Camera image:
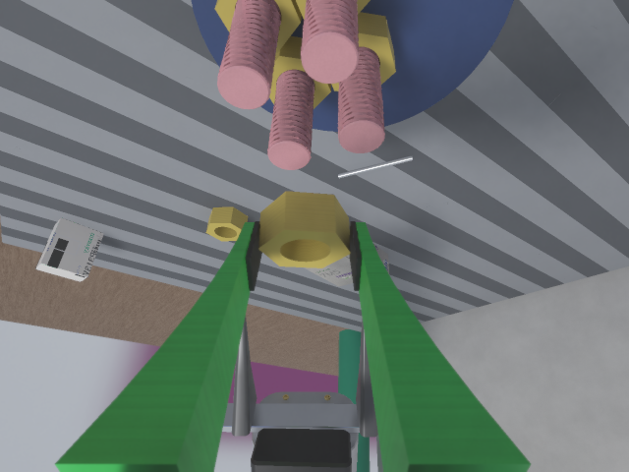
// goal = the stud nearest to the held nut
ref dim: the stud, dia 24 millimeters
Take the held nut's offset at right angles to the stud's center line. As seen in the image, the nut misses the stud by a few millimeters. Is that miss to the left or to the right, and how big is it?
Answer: To the right, 10.8 mm
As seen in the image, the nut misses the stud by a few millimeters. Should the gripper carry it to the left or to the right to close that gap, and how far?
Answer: To the left, 10.8 mm
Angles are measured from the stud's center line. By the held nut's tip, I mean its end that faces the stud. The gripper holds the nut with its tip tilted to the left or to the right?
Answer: The tip is tilted to the left.
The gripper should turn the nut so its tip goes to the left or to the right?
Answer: So the tip goes to the right.
